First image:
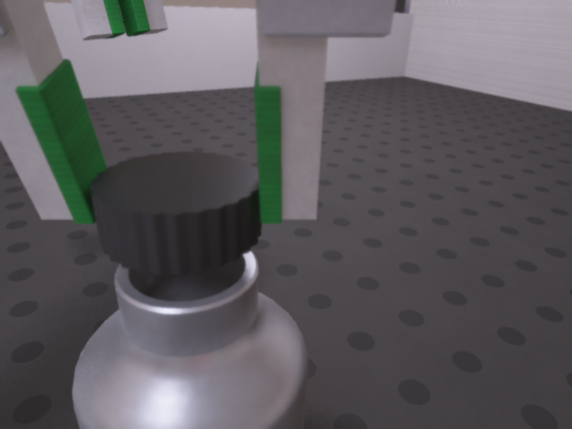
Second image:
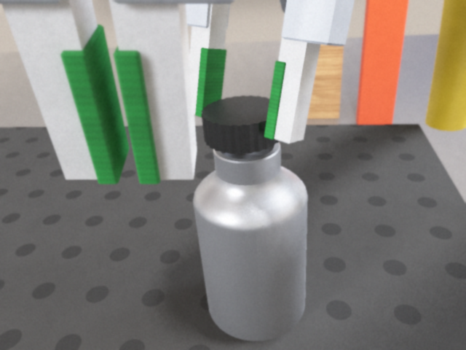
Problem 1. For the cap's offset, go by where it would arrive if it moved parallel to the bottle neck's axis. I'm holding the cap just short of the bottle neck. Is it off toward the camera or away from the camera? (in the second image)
It's off toward the camera.
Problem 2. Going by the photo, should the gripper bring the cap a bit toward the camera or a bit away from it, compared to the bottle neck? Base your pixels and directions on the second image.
A bit away from the camera, 4.4 mm.
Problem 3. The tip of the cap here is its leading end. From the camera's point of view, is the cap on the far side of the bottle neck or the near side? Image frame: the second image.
The near side
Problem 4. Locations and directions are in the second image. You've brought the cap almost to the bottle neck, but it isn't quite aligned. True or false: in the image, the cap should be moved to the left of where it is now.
False
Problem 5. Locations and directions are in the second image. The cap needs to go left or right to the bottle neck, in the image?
Right
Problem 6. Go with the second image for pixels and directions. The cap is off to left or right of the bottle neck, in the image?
Left
